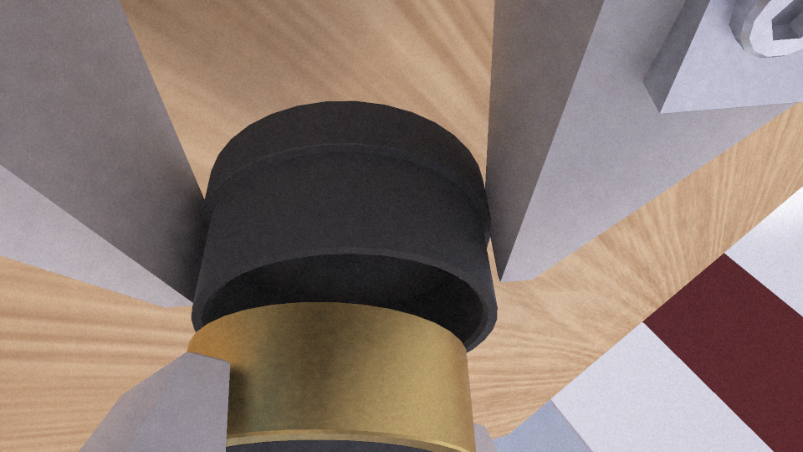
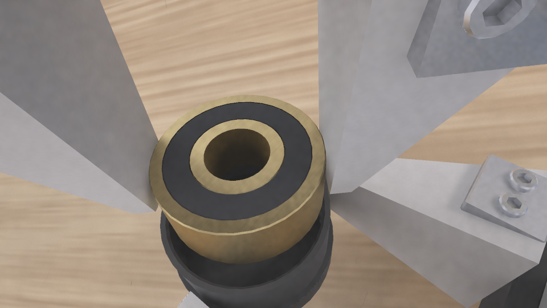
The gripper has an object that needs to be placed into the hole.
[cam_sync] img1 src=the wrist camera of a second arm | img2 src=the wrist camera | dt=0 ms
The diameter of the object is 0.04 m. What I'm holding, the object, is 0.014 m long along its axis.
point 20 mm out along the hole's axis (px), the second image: [230, 162]
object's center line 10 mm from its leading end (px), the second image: [239, 164]
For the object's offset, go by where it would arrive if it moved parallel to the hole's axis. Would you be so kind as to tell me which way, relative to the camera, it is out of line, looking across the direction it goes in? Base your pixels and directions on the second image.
Away from the camera
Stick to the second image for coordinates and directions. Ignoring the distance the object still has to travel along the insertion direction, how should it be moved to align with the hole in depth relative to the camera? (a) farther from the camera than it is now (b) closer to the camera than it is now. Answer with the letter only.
b
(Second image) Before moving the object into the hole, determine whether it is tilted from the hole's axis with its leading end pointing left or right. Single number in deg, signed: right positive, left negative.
-1
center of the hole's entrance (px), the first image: [349, 329]
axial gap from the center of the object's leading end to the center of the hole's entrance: 4.7 mm
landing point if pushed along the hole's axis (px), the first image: [332, 333]
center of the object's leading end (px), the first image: [331, 363]
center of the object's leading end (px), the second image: [245, 188]
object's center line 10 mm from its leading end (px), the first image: [326, 435]
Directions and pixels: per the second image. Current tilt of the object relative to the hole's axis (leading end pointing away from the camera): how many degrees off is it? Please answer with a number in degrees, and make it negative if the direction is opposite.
-2
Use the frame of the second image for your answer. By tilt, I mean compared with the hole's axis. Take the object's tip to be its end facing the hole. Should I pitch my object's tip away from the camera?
Yes.
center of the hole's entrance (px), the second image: [244, 206]
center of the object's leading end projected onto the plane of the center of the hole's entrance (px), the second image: [248, 197]
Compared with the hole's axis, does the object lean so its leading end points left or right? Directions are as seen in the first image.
right
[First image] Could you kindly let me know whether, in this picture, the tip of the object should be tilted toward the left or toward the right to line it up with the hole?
The tip should be tilted toward the left.
